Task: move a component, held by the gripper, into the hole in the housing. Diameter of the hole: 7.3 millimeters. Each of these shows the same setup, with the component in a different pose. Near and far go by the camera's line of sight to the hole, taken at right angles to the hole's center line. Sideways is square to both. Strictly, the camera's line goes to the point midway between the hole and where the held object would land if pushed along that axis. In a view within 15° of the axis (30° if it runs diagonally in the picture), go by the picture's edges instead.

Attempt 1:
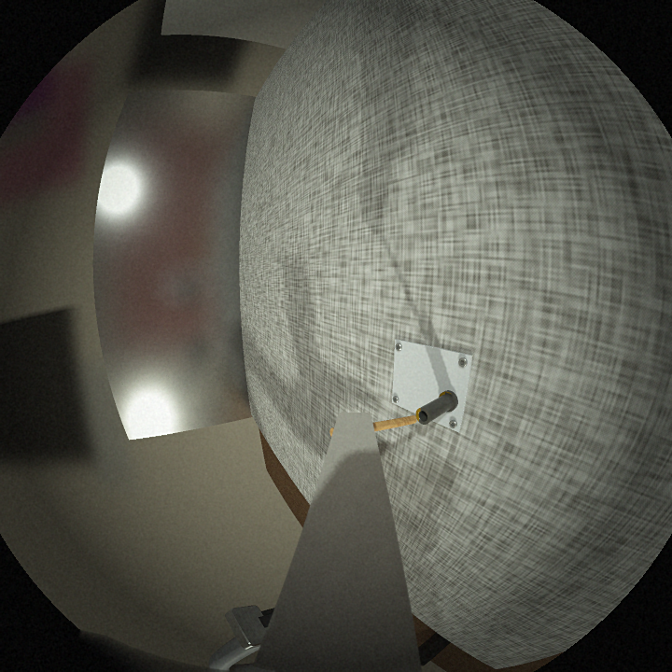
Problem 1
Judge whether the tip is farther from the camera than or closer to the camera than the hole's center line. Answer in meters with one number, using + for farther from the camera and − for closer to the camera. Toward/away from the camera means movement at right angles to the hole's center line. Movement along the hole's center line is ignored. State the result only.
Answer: 0.0047

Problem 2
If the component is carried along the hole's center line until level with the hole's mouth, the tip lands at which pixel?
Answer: (417, 417)

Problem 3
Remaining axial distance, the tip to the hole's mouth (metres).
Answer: 0.0037 m

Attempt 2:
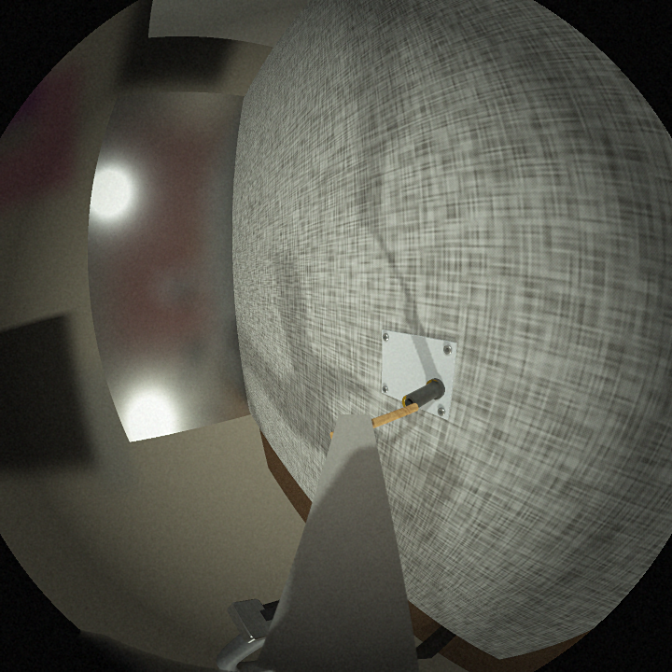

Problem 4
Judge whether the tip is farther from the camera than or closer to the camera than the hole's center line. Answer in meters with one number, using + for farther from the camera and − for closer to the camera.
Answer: -0.0044

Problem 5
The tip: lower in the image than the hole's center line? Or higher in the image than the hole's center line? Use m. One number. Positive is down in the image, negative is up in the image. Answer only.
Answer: 0.0041

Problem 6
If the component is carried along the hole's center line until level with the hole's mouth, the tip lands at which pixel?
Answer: (415, 406)

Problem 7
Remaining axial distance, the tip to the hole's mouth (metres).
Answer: 0.0004 m

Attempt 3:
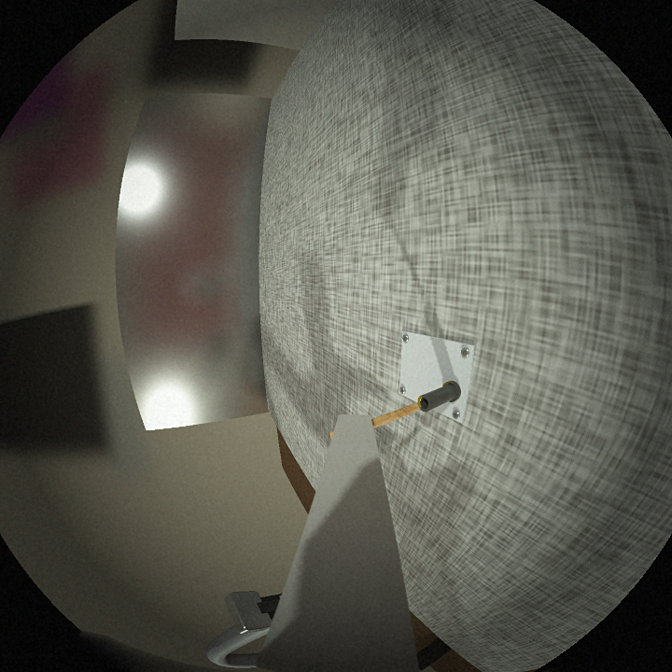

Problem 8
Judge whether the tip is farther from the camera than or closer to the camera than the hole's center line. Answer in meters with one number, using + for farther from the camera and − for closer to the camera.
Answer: 0.0000

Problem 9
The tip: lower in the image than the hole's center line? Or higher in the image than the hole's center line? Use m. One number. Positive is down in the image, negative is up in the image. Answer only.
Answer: 0.0000

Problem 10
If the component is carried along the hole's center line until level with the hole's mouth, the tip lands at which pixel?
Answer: (423, 403)

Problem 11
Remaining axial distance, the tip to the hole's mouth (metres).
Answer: 0.0081 m

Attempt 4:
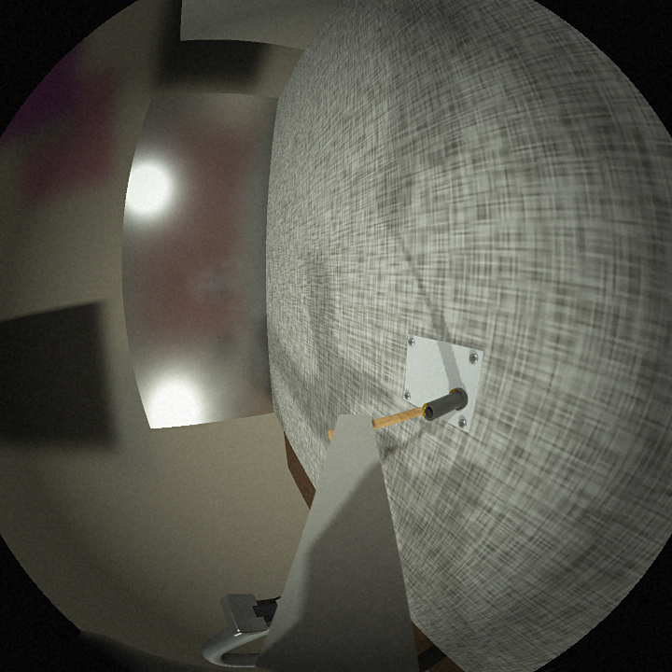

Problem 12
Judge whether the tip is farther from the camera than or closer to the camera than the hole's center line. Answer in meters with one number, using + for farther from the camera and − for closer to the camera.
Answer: 0.0029

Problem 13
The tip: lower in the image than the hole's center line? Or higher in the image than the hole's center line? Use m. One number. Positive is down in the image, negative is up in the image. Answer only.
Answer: -0.0025

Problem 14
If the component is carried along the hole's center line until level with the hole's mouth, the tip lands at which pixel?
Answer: (424, 409)

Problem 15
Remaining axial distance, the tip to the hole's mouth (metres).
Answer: 0.0034 m

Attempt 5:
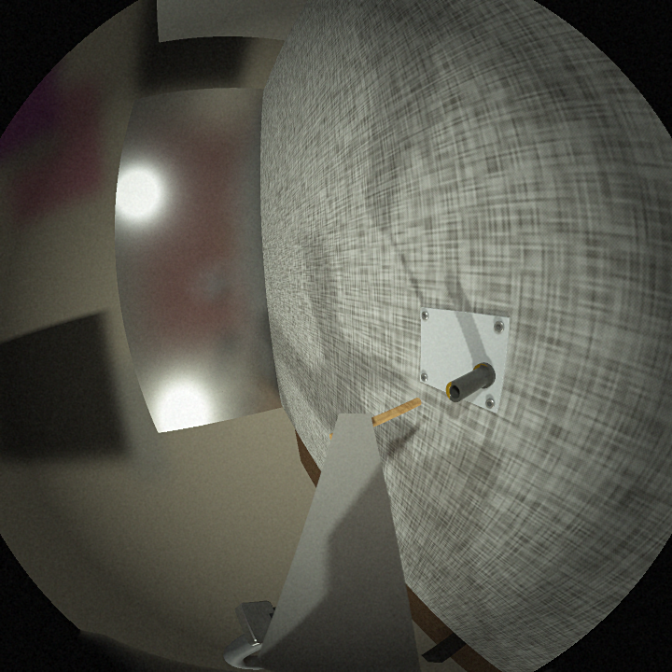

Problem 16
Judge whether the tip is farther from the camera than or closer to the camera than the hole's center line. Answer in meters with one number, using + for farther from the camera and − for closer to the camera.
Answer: 0.0294

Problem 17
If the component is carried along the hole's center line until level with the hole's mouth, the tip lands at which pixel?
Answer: (419, 400)

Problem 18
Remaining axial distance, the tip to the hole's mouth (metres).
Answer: 0.0011 m

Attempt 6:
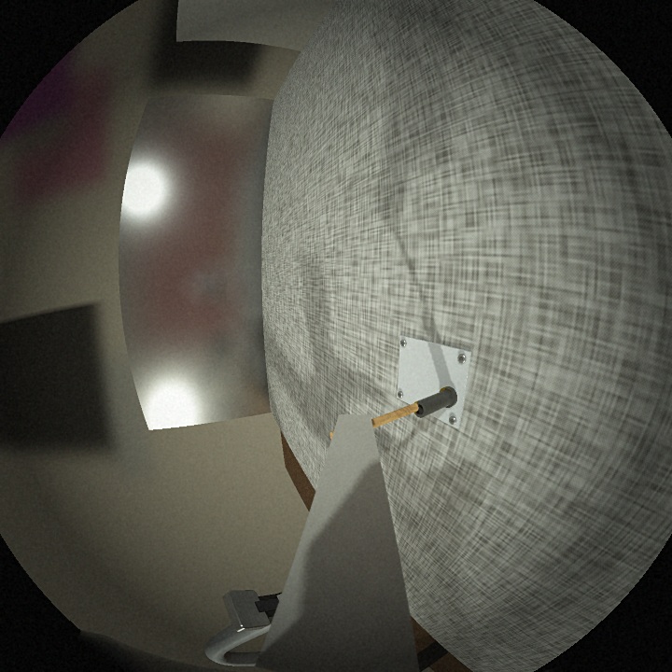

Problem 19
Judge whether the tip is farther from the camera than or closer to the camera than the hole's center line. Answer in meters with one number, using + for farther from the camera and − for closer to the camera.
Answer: -0.0032

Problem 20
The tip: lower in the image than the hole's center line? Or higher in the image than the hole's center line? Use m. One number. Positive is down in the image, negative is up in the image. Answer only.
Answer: -0.0024

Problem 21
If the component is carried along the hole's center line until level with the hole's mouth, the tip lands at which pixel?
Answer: (420, 404)

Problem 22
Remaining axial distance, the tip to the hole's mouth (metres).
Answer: 0.0051 m

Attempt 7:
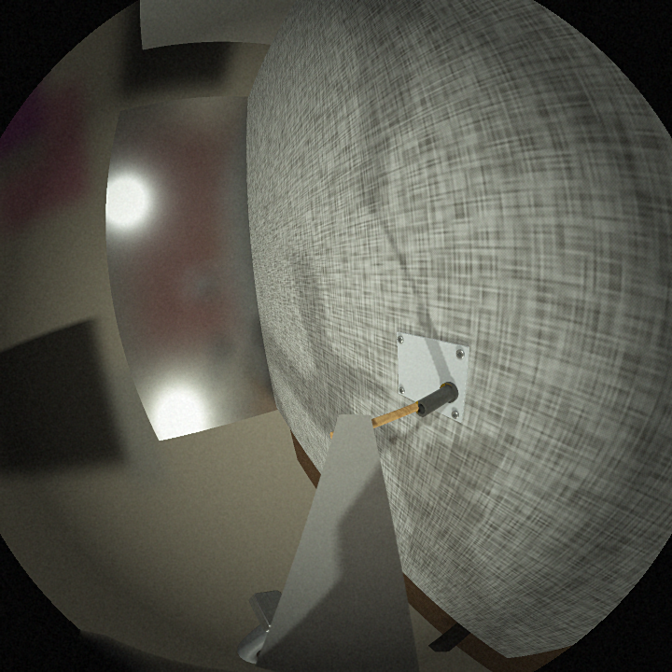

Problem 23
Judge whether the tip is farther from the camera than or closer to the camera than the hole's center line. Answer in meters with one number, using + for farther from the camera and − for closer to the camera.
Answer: -0.0035

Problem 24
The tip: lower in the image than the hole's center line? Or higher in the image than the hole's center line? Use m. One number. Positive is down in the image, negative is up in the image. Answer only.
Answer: -0.0027

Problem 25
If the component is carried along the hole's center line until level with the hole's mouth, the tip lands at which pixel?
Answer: (421, 403)

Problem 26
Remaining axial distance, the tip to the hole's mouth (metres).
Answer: 0.0059 m
